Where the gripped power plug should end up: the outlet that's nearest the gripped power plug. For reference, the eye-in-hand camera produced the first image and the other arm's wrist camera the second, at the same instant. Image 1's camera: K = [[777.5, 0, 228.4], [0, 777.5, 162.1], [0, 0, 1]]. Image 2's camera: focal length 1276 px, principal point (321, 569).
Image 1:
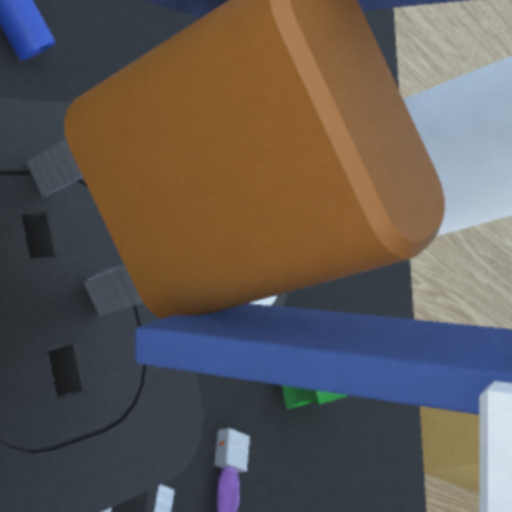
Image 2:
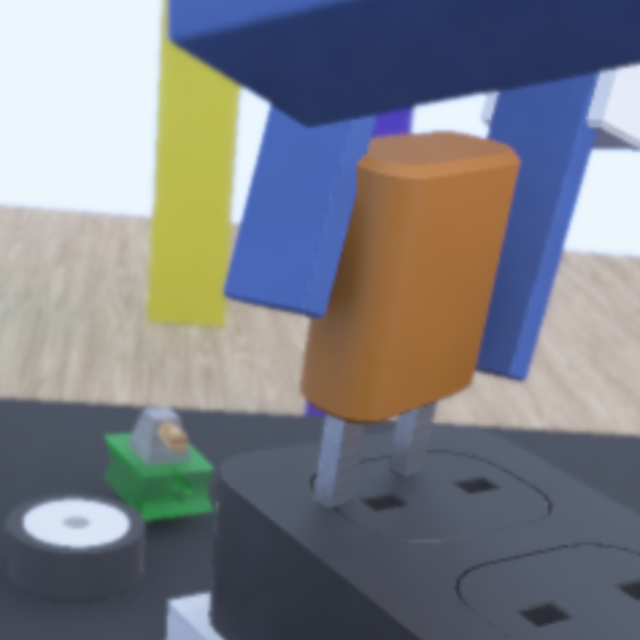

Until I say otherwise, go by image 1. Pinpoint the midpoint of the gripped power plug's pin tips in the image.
(70, 235)
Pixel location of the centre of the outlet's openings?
(52, 301)
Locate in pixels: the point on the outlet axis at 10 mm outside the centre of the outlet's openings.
(92, 287)
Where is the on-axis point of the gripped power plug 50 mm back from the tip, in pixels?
(292, 136)
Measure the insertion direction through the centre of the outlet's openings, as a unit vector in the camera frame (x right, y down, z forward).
[-0.74, 0.31, 0.60]
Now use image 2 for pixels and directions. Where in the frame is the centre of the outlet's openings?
(431, 493)
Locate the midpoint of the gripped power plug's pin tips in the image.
(370, 486)
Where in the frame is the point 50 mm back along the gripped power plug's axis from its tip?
(418, 221)
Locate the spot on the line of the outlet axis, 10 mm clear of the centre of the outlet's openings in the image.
(439, 443)
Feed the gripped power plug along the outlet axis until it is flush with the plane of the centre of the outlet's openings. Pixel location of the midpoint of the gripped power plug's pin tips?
(369, 488)
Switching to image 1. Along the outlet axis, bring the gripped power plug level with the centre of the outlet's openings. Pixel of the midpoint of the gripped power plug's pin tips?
(68, 236)
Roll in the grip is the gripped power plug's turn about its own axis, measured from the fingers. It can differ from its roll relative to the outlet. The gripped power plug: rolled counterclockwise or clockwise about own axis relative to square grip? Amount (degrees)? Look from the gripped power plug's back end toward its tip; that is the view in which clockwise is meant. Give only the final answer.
Counterclockwise, 18°
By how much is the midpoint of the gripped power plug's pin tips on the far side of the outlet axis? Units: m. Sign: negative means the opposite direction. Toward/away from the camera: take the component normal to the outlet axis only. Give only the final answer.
0.008
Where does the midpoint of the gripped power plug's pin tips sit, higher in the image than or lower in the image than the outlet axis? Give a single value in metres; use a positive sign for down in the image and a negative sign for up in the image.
-0.009
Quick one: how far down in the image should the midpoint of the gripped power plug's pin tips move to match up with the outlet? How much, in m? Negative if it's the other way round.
0.009
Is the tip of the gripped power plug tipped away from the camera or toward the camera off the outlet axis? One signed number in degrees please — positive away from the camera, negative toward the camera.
4
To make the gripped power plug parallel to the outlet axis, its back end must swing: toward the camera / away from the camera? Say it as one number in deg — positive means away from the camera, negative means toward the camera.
4
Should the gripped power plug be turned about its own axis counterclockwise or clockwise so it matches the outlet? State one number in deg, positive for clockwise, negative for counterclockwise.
16
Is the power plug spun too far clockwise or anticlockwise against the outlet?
anticlockwise
